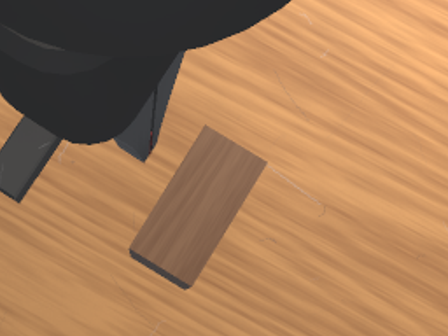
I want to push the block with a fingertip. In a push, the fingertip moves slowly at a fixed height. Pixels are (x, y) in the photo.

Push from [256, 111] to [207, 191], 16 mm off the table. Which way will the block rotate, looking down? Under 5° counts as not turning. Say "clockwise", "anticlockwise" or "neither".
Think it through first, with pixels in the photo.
In the photo, it goes mostly down.
The center of mass is at [193, 213].
The push's line passes through the center of mass.
Pushing down, through the center of mass, slides it with almost no turn.
Answer: neither
